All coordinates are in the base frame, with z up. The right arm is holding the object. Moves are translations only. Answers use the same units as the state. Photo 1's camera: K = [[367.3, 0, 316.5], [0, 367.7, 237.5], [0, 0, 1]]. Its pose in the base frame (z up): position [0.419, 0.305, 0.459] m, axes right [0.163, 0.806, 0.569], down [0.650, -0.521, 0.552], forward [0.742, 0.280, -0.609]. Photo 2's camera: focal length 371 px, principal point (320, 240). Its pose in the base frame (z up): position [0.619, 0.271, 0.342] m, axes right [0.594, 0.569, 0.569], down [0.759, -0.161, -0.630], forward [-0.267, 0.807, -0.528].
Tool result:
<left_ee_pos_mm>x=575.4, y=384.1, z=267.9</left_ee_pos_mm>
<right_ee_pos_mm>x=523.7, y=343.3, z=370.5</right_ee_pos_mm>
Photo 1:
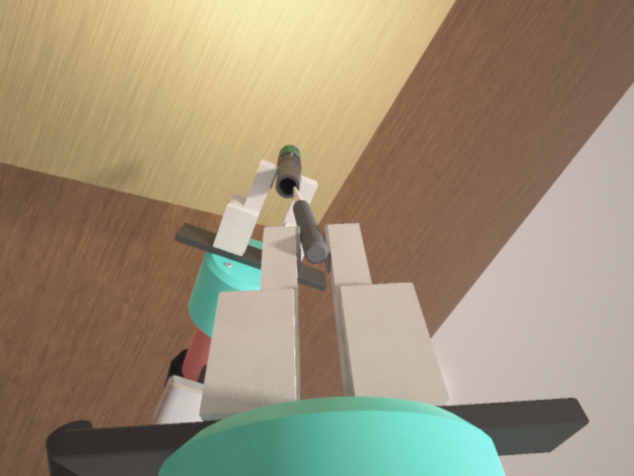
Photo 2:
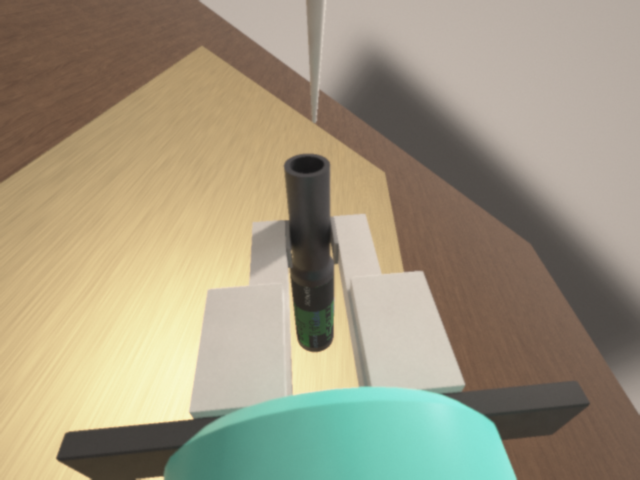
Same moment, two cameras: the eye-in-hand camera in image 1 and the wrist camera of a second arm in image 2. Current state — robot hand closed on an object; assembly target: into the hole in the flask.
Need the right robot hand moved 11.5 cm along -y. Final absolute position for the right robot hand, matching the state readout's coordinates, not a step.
x=523.7, y=228.3, z=370.5

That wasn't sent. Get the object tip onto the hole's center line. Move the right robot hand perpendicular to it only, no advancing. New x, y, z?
x=525.2, y=338.7, z=368.8
